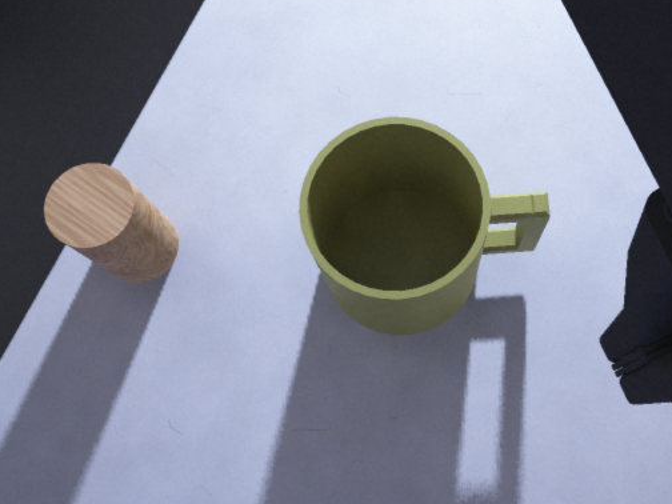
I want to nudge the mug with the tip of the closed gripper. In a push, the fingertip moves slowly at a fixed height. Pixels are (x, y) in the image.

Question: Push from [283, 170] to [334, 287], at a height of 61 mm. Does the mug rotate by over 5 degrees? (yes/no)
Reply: yes

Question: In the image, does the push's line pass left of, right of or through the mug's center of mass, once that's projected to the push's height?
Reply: Left of it

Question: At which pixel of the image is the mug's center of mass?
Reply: [410, 238]

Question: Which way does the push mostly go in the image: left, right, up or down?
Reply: down
